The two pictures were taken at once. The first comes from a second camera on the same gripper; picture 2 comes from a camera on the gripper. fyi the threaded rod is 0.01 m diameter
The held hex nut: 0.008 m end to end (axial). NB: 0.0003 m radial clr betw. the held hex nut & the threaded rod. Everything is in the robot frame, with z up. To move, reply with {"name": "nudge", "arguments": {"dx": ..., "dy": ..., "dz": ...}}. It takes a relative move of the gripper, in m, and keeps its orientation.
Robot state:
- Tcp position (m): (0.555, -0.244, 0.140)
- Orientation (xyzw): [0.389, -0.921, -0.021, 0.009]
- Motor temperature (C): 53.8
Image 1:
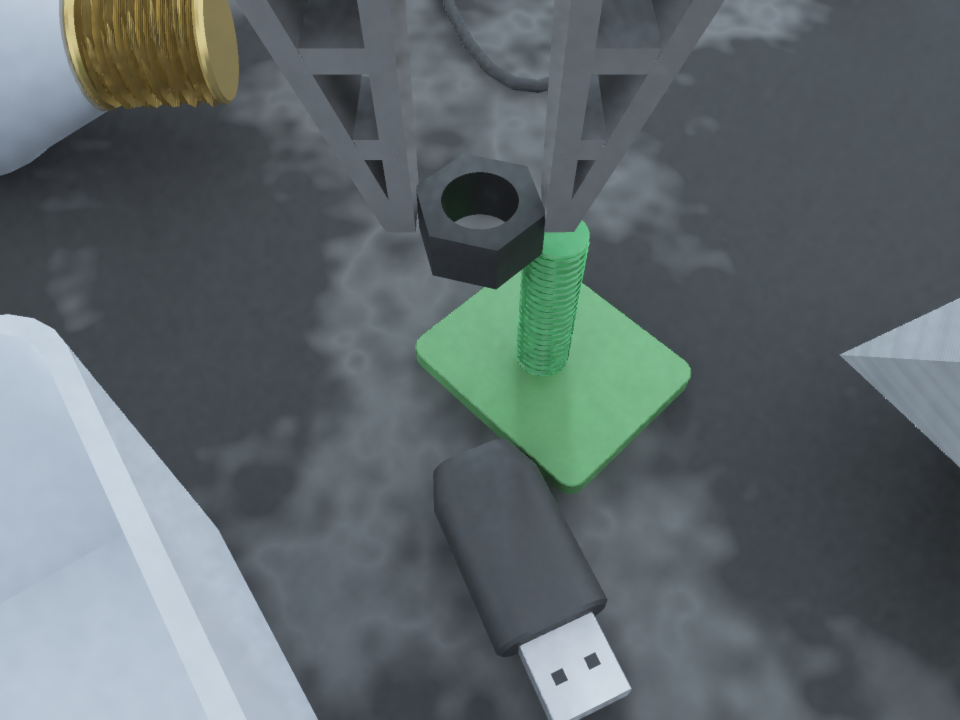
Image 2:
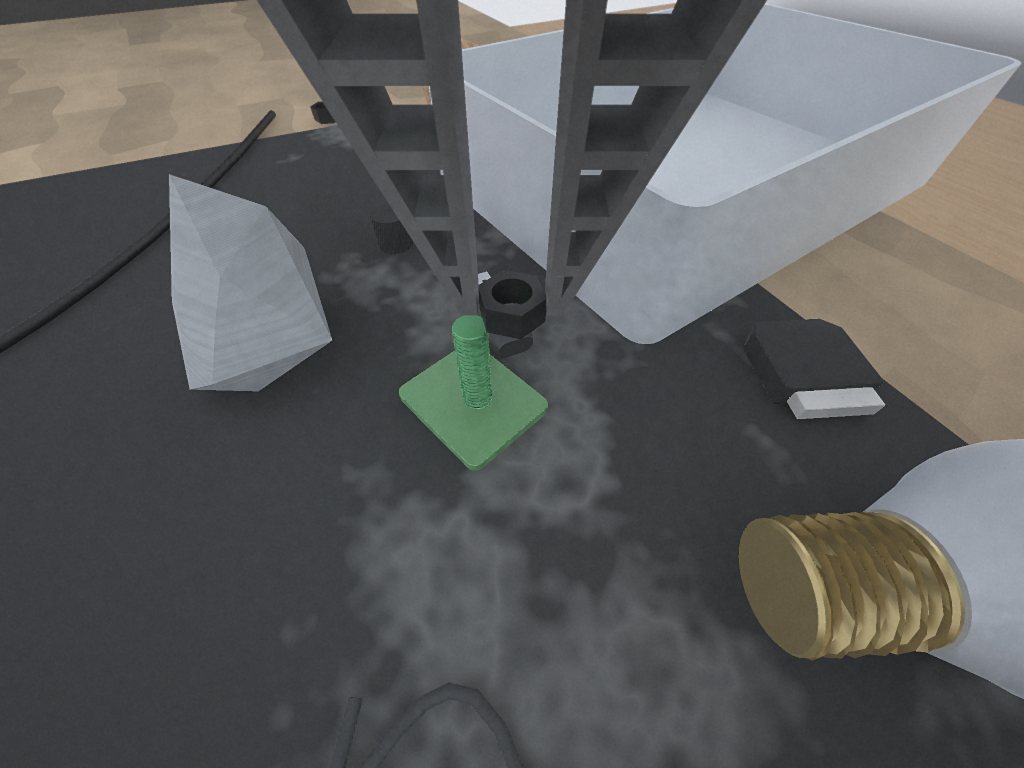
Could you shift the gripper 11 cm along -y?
{"name": "nudge", "arguments": {"dx": 0.000, "dy": -0.110, "dz": 0.000}}
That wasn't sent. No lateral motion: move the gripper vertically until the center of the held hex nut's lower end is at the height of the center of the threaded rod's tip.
{"name": "nudge", "arguments": {"dx": 0.000, "dy": 0.000, "dz": -0.001}}
